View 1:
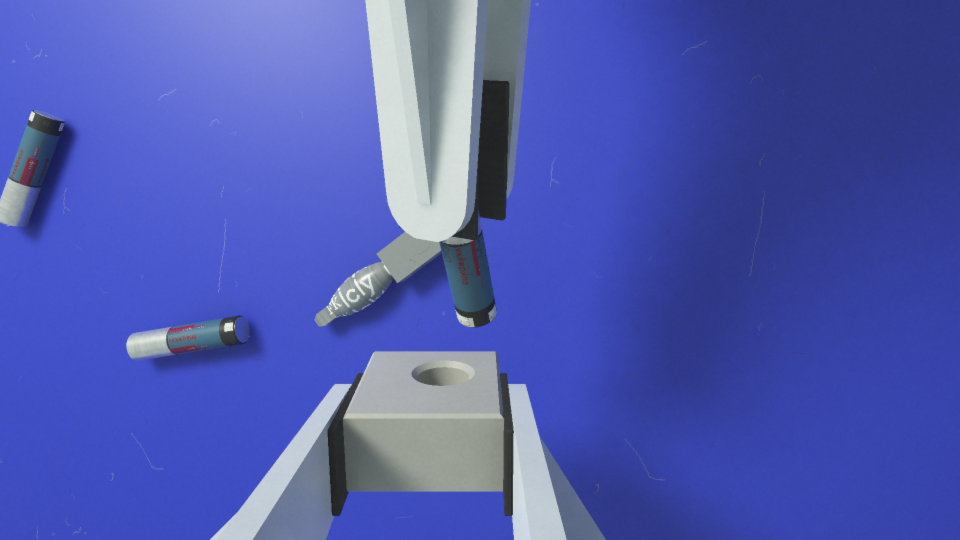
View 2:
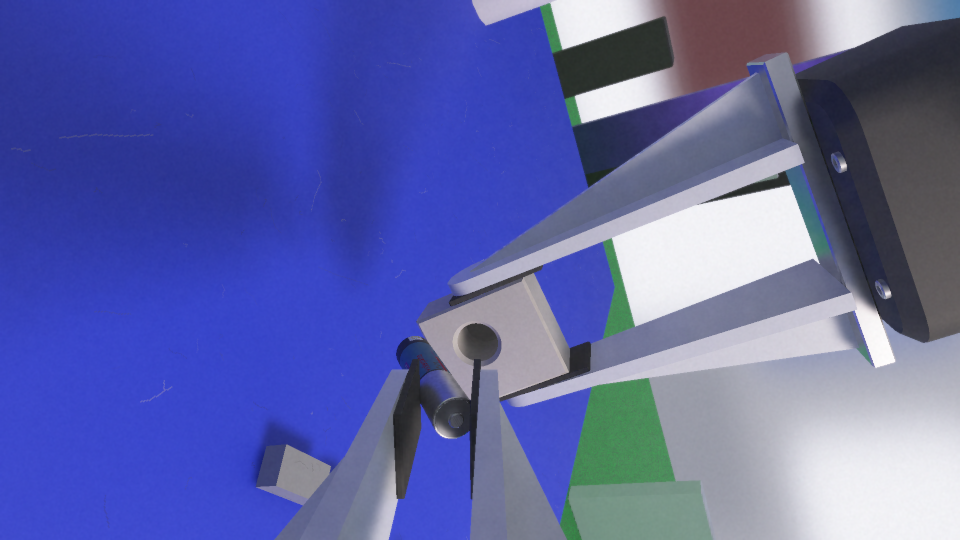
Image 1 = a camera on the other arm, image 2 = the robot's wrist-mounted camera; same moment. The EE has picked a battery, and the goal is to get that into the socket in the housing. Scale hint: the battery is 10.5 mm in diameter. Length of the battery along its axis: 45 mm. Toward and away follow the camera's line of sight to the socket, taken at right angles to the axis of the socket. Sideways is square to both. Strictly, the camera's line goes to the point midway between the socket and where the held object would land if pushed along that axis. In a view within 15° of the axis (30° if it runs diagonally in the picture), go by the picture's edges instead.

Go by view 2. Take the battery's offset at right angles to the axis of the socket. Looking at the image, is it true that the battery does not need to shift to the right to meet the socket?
No
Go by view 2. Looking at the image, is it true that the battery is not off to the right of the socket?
Yes
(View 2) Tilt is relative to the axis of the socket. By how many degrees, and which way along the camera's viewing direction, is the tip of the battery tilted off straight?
15.8° away from the camera
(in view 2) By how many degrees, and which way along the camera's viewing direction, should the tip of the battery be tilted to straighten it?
15.8° toward the camera
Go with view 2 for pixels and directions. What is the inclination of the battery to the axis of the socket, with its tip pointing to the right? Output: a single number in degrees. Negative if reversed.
-23.0
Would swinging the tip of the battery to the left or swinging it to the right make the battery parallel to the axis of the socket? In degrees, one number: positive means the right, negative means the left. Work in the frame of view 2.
+23.0
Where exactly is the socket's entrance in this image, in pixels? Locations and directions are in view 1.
(443, 372)
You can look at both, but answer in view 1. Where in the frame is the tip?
(477, 314)
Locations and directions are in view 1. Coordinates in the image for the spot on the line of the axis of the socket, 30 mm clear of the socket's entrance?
(441, 250)
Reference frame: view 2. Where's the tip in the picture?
(413, 352)
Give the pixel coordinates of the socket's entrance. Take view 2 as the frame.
(477, 344)
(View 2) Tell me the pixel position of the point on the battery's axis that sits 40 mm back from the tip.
(450, 411)
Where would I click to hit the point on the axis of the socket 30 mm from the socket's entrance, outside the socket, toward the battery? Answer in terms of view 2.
(458, 390)
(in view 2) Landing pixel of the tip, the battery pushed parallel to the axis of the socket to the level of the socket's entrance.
(421, 338)
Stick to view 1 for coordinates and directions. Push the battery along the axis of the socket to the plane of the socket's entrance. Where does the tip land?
(477, 349)
